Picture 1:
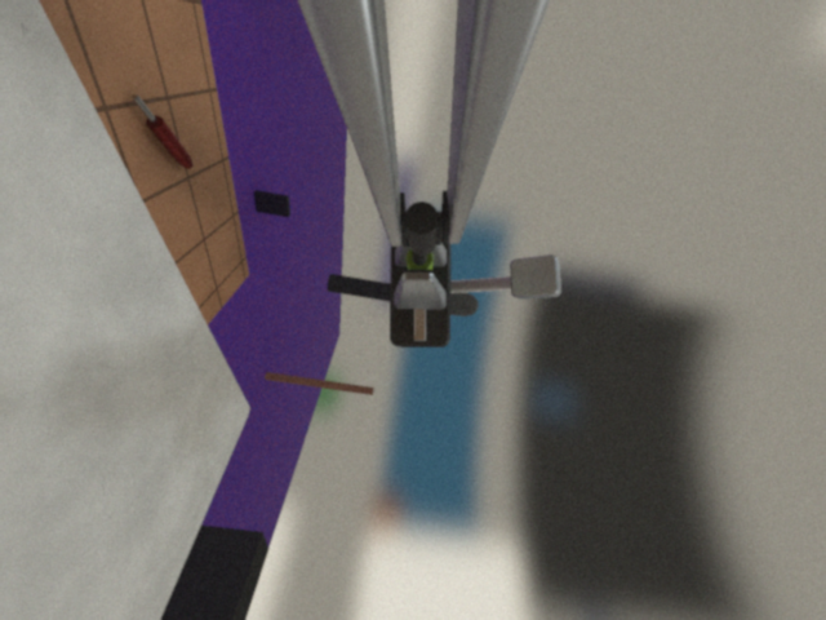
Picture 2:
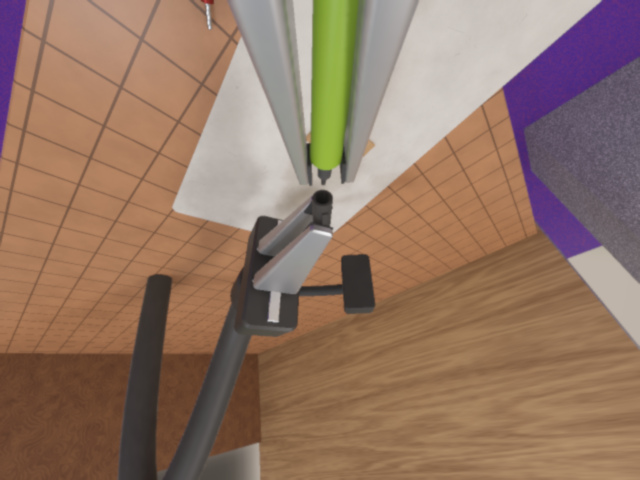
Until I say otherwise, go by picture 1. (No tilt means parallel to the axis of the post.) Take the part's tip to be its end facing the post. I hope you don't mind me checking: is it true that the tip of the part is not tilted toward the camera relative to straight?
Yes
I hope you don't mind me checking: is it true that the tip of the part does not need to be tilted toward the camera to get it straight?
No
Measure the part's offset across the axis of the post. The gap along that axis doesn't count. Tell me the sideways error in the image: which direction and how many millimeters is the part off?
Right, 2.1 mm
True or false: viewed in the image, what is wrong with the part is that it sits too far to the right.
True
